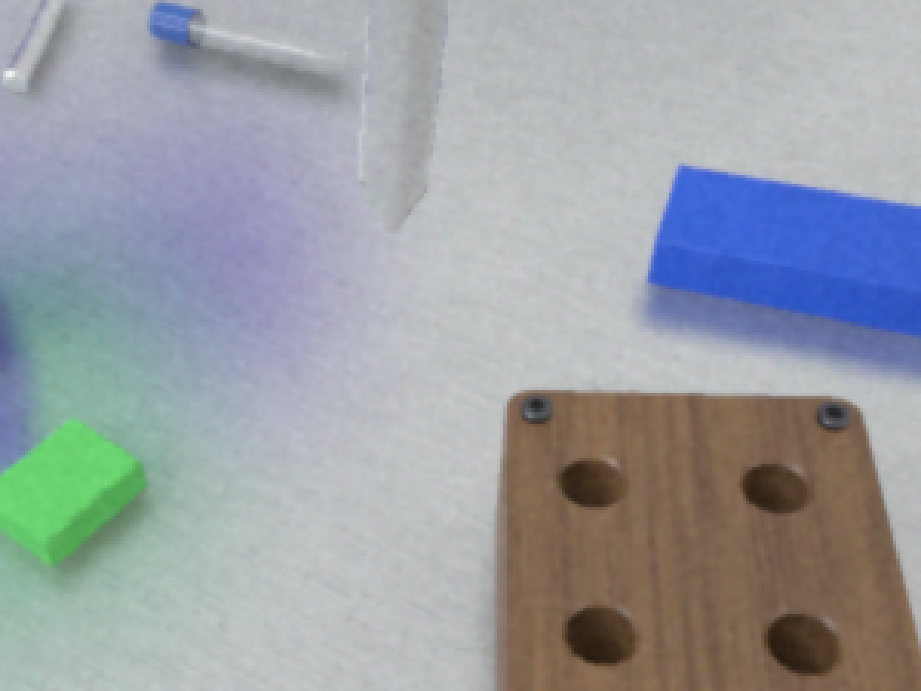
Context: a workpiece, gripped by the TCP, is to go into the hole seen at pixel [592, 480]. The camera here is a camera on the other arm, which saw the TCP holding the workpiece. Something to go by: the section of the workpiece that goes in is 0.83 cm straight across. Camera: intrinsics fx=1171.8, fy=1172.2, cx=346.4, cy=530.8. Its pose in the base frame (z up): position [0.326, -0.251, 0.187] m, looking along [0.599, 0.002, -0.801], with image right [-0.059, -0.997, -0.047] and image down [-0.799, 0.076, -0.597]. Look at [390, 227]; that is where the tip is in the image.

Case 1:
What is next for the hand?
Tilt the workpiece's rear end 5.1° left and 2.6° away from the camera, pivoting on its tip. Shift the workpiece 0.0314 m right and 0.0180 m away from the camera. Then guide it straight in.
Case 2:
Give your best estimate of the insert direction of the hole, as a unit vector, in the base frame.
[0.00, 0.00, -1.00]
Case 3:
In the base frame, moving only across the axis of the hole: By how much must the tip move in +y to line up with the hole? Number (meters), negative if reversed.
-0.0344
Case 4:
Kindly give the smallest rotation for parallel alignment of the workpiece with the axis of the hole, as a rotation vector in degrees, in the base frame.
[-4, 4, 0]
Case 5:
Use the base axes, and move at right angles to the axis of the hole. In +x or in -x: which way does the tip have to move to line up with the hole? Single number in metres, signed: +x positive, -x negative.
0.0111
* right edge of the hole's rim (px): [624, 482]
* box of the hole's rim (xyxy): [560, 455, 624, 505]
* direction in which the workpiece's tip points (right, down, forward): [-0.03, 0.55, 0.83]
